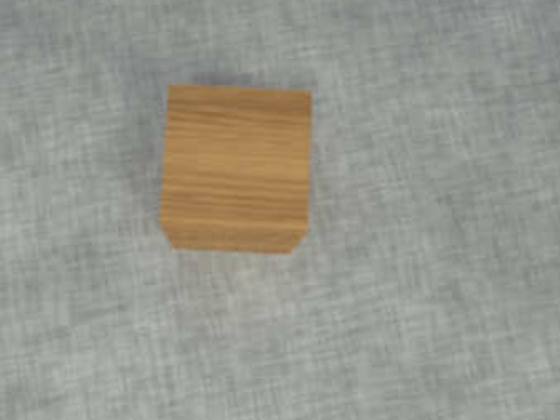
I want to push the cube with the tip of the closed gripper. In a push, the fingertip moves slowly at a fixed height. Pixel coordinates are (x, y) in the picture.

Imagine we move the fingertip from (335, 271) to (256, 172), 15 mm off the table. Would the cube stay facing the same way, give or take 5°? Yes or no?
No
